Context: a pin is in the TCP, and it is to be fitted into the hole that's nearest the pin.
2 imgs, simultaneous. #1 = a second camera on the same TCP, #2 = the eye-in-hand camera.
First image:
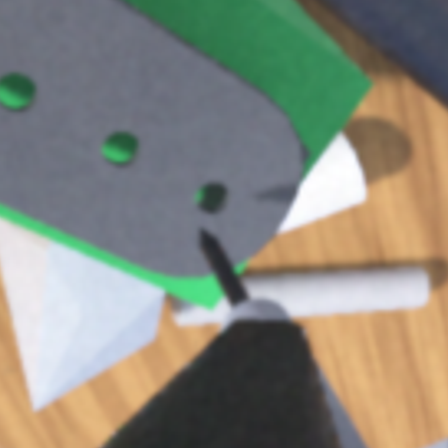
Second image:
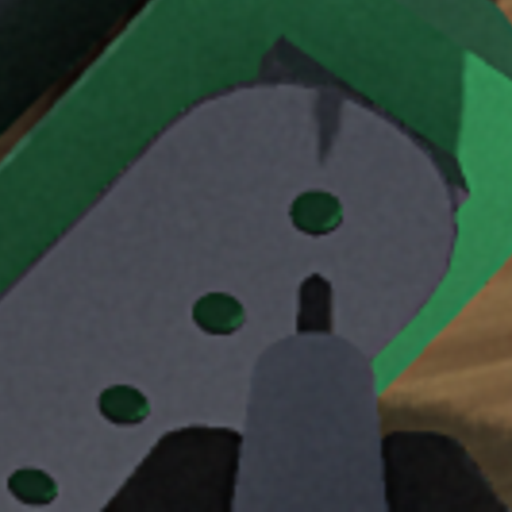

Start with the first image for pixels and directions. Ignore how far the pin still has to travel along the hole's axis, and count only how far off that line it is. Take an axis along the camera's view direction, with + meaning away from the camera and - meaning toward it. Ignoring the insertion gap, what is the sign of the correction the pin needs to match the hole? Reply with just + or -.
+
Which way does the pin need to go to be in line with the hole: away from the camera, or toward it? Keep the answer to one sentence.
It needs to go away from the camera.
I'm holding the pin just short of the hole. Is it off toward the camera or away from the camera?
It's off toward the camera.
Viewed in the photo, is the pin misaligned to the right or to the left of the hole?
Left
